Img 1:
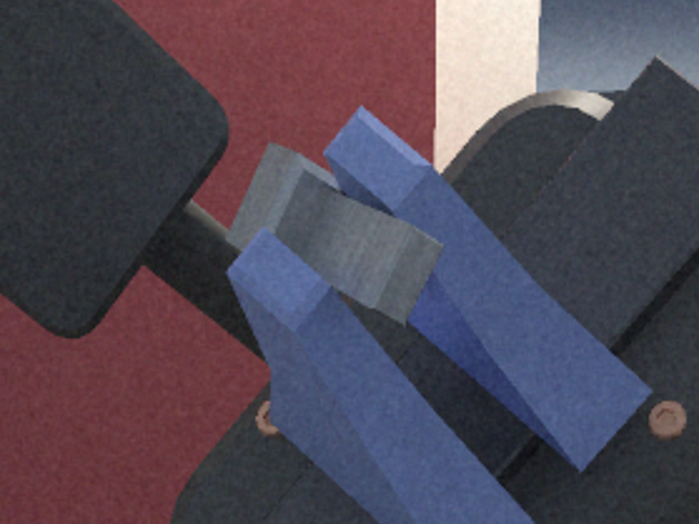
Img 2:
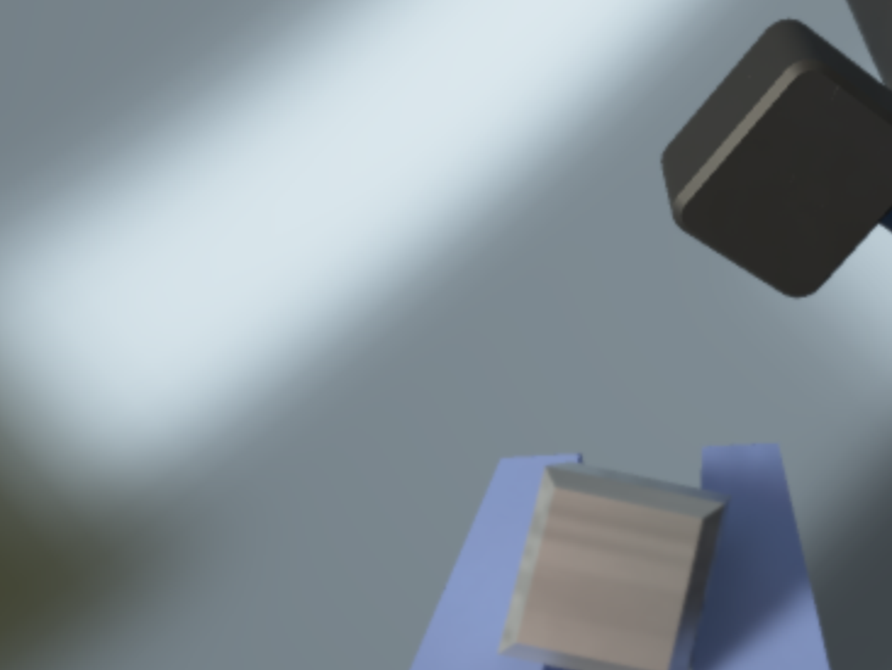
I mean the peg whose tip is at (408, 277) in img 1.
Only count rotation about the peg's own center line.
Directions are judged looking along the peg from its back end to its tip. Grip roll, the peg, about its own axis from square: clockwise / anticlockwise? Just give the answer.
clockwise
